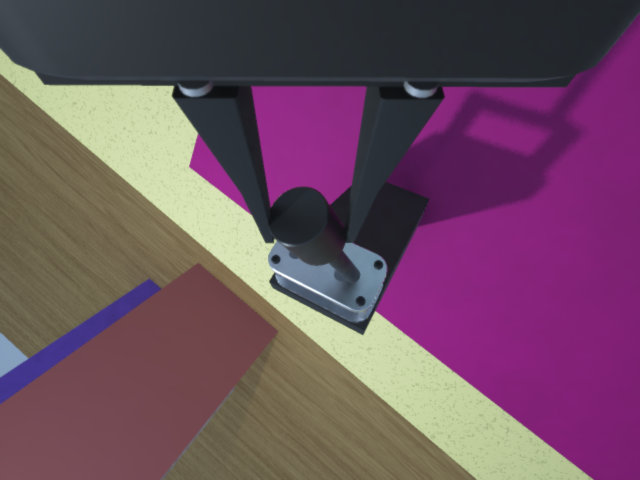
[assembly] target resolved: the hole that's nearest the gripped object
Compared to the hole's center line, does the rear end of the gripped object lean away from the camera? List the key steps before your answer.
Leading end at (352, 275)
50 mm back along its center line: (322, 243)
If it were straight, that would be at (355, 228)
The difference has a component of 13.1 px toward the camera
At about 2.5 px/mm, that's 13.1 / 2.5 = 5.2 mm
Its rear end leans asin(5.2 / 50) = 6° that way, so its leading end points away from the camera
Answer: No

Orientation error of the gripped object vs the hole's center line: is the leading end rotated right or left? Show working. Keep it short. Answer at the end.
Leading end at (352, 275)
50 mm back along its center line: (322, 243)
If it were straight, that would be at (355, 228)
The difference has a component of 32.5 px left
At about 2.78 px/mm, that's 32.5 / 2.78 = 11.7 mm
Its rear end leans asin(11.7 / 50) = 14° that way, so its leading end points right
Answer: Right

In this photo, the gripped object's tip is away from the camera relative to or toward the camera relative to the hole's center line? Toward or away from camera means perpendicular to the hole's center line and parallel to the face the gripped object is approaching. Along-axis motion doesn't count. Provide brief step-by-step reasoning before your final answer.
Leading end at (352, 275), hole at (341, 273)
Gap along the axis ≈ 2.0 mm
Pushed straight in, it lands at (352, 276)
Its miss has a component of 2.5 px toward the camera
Scale that way ≈ 1.93 px/mm
Offset = 2.5 / 1.93 = 1.3 mm
Answer: Toward
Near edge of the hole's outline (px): (341, 281)
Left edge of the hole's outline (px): (333, 273)
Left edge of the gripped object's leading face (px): (346, 275)
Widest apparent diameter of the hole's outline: 16 px
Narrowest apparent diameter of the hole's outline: 15 px
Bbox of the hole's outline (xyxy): [333, 266, 349, 281]
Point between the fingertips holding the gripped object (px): (309, 237)
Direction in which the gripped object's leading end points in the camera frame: [0.31, 0.34, 0.89]
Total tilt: 15 degrees
